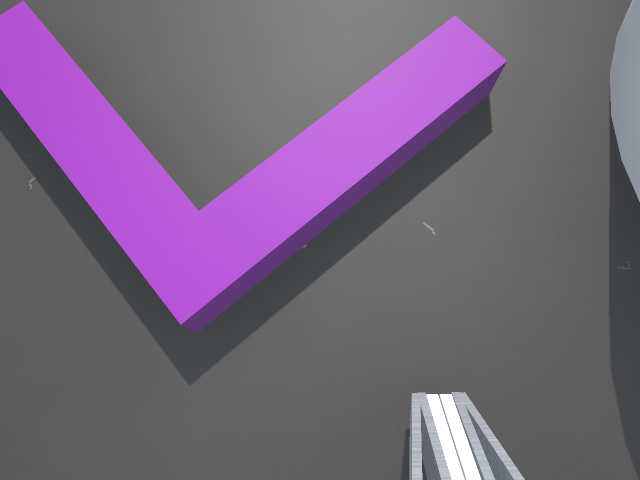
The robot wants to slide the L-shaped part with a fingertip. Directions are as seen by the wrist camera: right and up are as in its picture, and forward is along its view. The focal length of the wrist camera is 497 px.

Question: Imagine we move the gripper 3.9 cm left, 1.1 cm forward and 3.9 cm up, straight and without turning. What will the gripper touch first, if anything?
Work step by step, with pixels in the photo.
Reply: Path of the gripper's tip: (437, 407) to (237, 205)
Height above the table: 0.5 cm to 0.7 cm
After 3.7 cm, a finger hits the L-shaped part at (275, 253).
Answer: The L-shaped part
